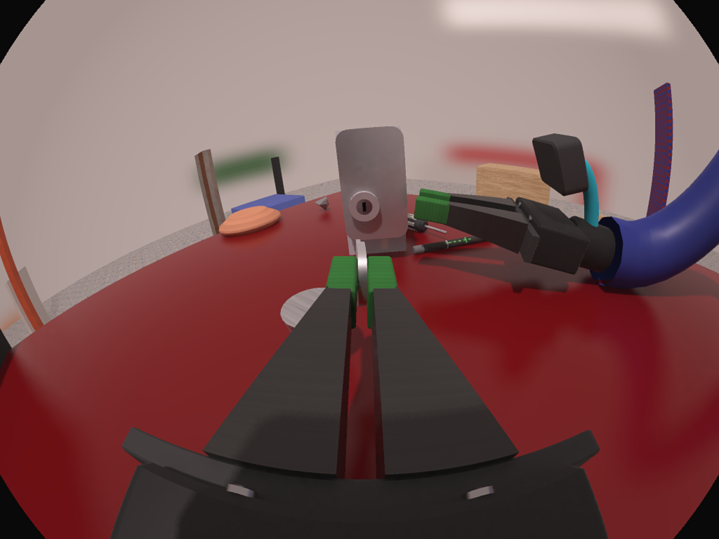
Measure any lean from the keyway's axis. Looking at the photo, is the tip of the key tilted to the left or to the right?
To the left.
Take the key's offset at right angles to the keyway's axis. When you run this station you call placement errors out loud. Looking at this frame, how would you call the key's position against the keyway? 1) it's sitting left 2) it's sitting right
1
